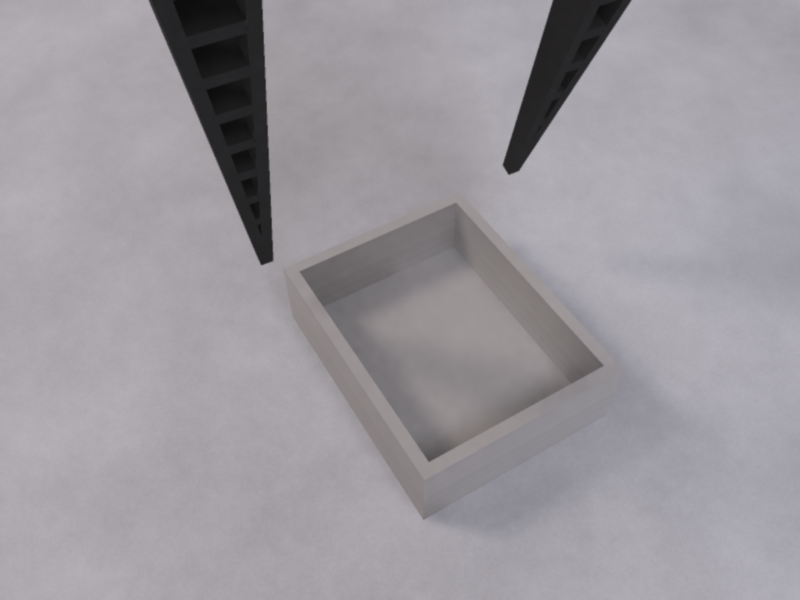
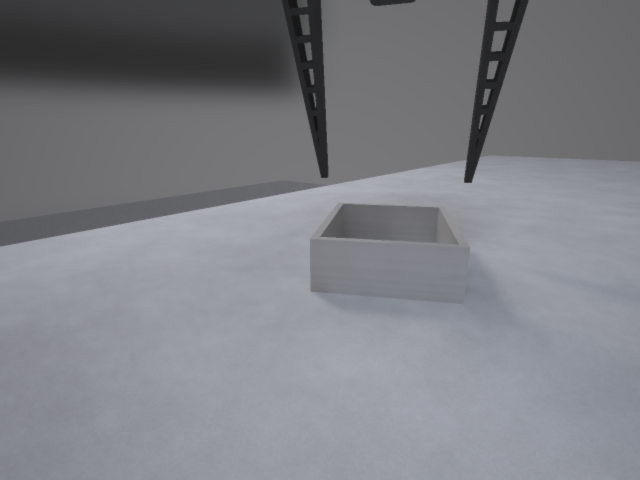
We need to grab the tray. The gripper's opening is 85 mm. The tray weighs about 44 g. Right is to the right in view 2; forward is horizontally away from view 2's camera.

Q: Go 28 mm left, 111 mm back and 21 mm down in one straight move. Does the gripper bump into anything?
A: No
